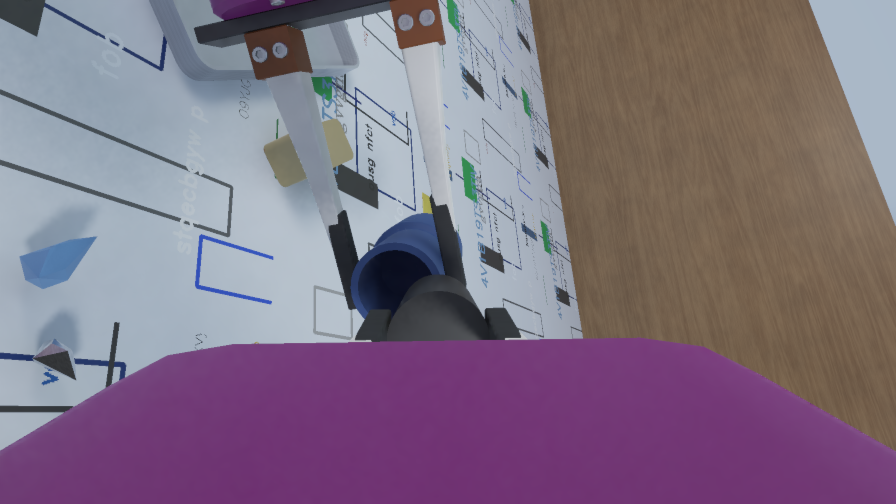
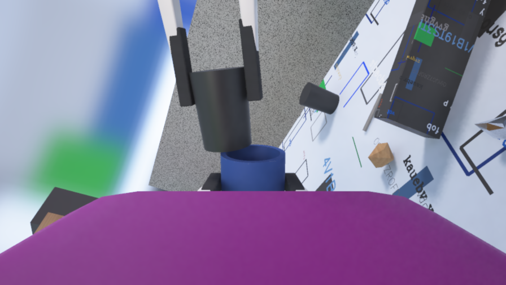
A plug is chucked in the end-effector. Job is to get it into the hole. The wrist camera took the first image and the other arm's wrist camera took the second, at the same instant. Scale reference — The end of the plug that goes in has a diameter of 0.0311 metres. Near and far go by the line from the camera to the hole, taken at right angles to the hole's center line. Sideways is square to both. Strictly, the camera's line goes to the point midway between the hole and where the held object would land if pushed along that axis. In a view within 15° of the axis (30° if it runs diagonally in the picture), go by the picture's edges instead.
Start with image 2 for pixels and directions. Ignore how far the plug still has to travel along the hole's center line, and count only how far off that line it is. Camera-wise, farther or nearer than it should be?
Farther

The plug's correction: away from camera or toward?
Toward the camera.

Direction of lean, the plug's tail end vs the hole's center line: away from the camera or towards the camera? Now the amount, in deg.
towards, 1°

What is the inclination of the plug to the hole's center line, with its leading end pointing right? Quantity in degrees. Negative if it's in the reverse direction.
6

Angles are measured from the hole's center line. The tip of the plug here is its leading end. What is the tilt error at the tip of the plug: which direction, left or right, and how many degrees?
Right, 6°
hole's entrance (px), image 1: (396, 288)
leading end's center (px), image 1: (437, 310)
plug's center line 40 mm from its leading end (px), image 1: (438, 337)
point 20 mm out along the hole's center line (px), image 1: (386, 300)
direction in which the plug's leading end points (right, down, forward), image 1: [-0.02, -0.11, 0.99]
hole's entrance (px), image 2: (252, 152)
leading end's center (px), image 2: (228, 144)
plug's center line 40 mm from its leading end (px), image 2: (219, 78)
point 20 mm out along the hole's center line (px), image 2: (252, 118)
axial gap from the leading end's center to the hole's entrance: 1.7 mm
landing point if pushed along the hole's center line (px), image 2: (228, 147)
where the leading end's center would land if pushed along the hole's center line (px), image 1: (438, 309)
